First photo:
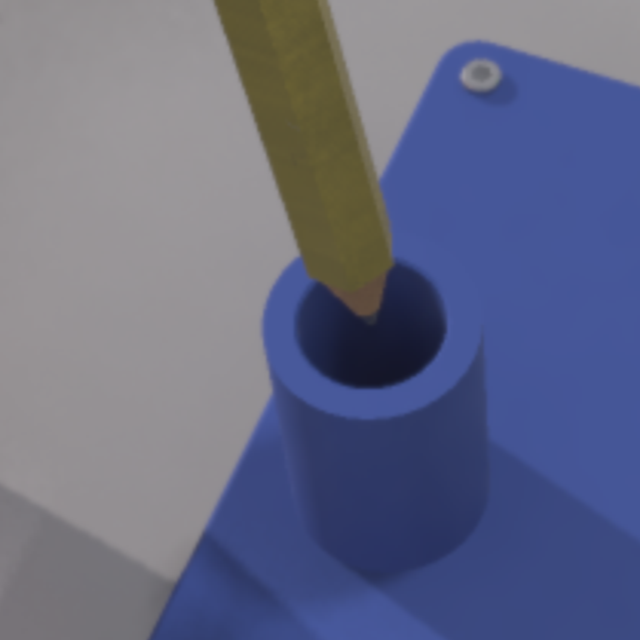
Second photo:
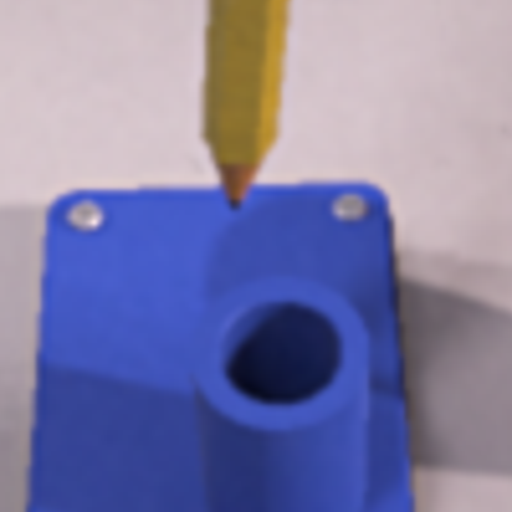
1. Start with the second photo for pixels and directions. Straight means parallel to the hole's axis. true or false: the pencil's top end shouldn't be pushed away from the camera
true
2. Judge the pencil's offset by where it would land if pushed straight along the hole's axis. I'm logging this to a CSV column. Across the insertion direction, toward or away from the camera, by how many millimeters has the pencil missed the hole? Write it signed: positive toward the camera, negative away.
-8
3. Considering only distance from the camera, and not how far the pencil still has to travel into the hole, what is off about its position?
It is too far from the camera
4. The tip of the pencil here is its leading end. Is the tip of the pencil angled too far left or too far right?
Too far left
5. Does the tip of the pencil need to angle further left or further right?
Further right
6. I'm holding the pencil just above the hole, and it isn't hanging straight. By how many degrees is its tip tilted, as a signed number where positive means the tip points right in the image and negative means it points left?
-5°
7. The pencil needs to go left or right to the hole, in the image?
Right
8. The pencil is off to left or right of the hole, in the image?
Left
